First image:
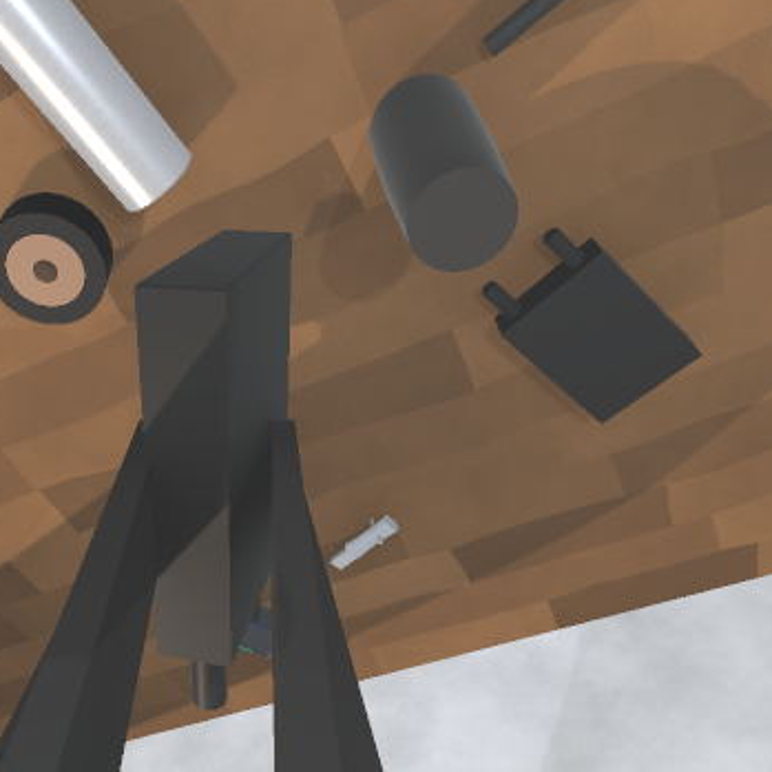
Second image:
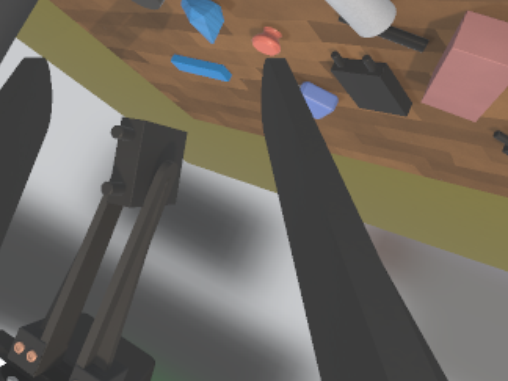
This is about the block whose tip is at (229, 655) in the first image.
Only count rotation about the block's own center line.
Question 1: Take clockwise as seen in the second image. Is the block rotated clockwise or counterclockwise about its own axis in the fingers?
Counterclockwise

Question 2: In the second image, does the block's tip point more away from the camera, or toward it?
Toward
